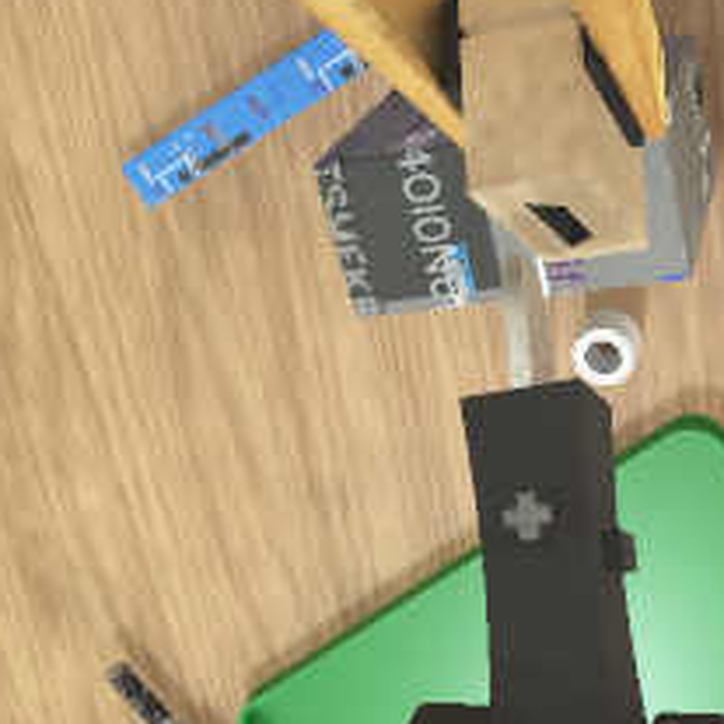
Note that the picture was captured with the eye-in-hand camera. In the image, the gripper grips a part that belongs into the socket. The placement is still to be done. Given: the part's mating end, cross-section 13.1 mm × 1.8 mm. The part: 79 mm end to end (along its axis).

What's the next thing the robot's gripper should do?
Swing the part's rear end 3 degrees to the left and 3 degrees away from the viewer, pivoting on its leading end. Move the part 4.6 mm to the right and 5.4 mm toward the viewer. Then guide it straight in.

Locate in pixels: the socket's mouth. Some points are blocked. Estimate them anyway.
(564, 224)

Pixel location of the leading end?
(523, 264)

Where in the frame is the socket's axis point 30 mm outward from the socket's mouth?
(582, 509)

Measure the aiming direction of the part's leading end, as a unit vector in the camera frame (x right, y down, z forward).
[-0.10, -0.96, 0.26]

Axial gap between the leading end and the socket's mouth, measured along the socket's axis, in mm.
2.4 mm

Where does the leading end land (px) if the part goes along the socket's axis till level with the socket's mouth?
(522, 242)

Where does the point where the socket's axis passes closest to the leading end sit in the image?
(565, 246)
